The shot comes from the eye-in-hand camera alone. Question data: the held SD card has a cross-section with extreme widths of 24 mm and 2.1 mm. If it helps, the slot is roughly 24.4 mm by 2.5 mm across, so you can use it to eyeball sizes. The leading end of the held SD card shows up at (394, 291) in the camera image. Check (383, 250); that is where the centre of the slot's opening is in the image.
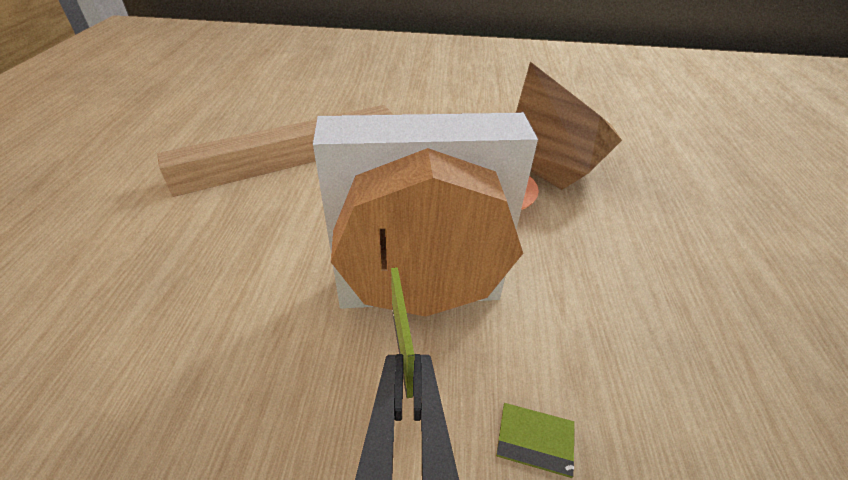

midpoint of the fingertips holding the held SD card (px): (408, 359)
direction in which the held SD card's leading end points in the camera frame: [-0.18, -0.68, 0.71]
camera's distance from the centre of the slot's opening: 18.6 cm
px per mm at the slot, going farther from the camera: 1.7
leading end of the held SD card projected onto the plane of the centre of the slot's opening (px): (390, 218)
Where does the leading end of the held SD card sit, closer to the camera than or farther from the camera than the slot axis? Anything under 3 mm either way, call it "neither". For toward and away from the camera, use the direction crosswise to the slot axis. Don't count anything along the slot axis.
closer
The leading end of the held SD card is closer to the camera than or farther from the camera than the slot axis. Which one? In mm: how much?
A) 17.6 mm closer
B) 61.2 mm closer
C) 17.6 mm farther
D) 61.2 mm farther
A
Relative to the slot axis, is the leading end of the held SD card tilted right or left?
left
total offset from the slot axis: 17.9 mm
